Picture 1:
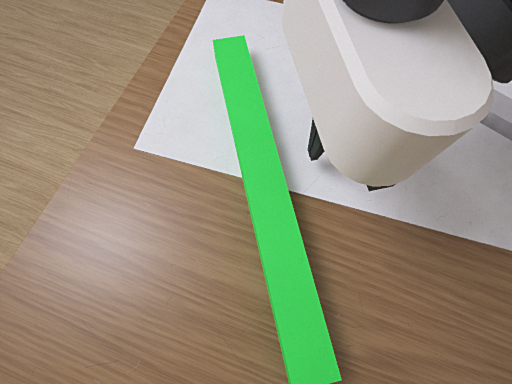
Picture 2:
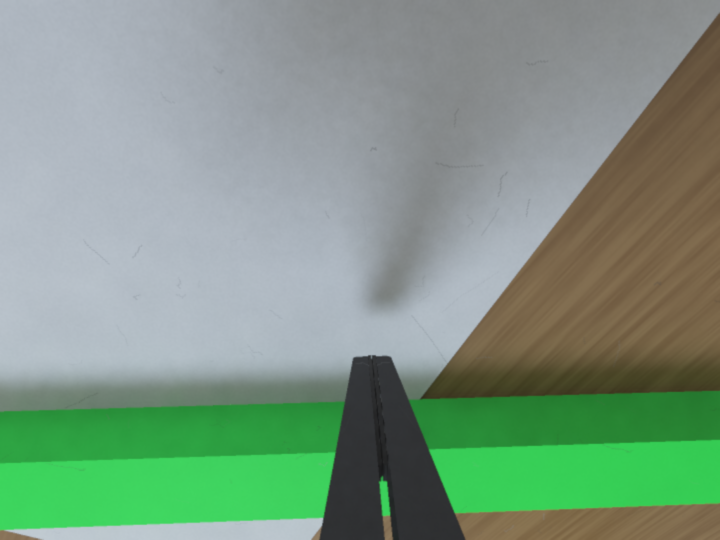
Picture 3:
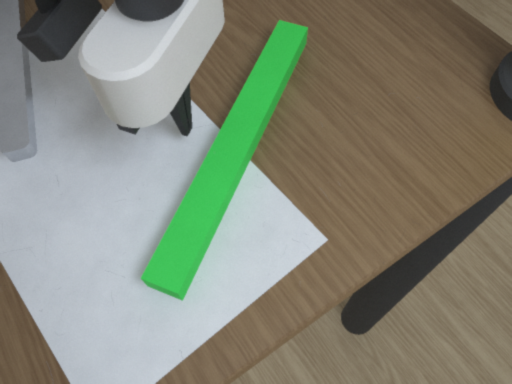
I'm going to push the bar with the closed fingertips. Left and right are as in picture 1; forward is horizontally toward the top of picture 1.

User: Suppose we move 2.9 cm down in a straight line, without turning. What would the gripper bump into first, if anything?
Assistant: The table
